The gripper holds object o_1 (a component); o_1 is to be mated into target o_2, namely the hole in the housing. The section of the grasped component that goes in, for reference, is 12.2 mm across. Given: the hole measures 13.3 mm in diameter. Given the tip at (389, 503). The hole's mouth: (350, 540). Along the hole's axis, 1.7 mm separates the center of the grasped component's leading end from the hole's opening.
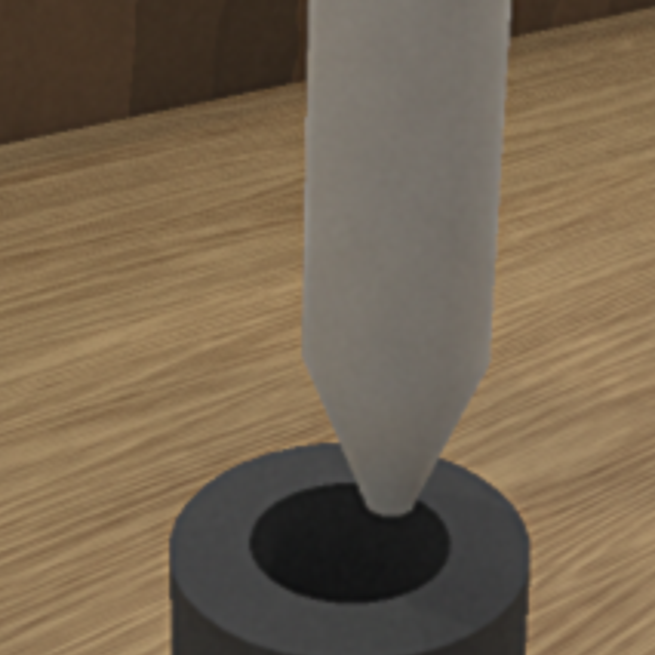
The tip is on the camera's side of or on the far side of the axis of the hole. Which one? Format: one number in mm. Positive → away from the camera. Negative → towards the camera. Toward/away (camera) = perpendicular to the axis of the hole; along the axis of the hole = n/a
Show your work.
Tip at (389, 503), hole at (350, 540)
Gap along the axis ≈ 1.7 mm
Pushed straight in, it lands at (389, 524)
Its miss has a component of 16.1 px away from the camera
Scale that way ≈ 9.0 px/mm
Offset = 16.1 / 9.0 = 1.8 mm
Final answer: 1.8

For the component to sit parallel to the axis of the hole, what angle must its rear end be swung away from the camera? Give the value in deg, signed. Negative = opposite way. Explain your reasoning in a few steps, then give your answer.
Tip at (389, 503)
30 mm back along its center line: (407, 69)
If it were straight, that would be at (399, 76)
The difference has a component of 6.9 px away from the camera
At about 5.41 px/mm, that's 6.9 / 5.41 = 1.3 mm
Its rear end leans asin(1.3 / 30) = 2° that way, so its tip points towards the camera
Final answer: -2
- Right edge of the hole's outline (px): (451, 542)
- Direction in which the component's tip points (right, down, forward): [-0.03, 0.96, 0.27]
